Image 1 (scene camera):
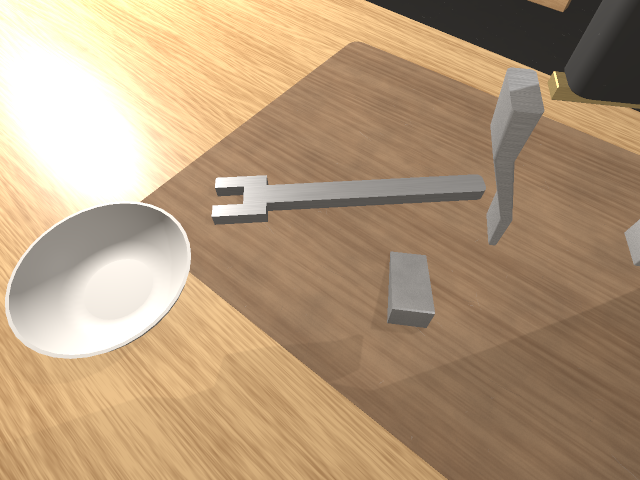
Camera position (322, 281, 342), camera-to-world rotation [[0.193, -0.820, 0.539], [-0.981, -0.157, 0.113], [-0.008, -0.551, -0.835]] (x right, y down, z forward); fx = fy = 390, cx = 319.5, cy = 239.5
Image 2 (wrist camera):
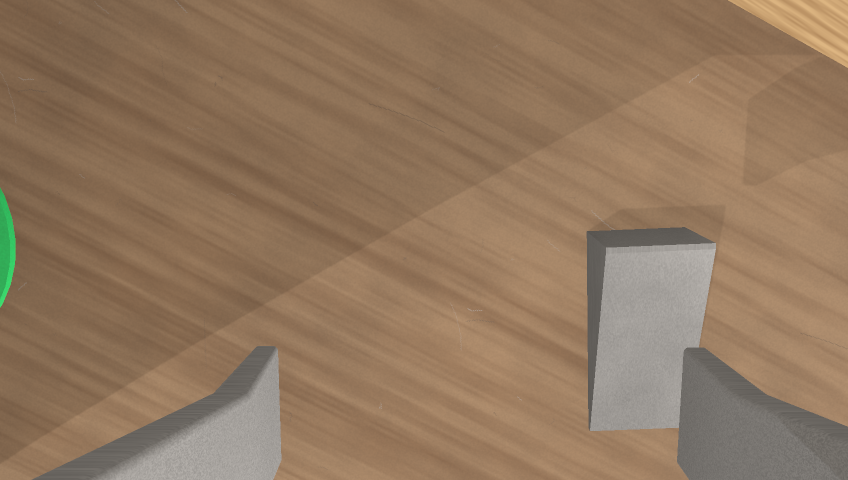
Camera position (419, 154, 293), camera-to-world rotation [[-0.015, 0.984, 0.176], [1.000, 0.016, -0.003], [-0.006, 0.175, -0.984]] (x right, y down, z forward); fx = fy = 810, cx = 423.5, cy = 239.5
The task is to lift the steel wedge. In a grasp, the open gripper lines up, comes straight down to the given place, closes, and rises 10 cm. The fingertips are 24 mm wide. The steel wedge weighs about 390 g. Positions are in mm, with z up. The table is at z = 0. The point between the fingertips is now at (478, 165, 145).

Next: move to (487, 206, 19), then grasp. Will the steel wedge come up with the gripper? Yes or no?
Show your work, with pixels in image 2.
Open fingertips: (464, 297) and (685, 297)
Their height above the table: 19 mm
Way in: a finger hits the steel wedge at (700, 270).
Answer: No
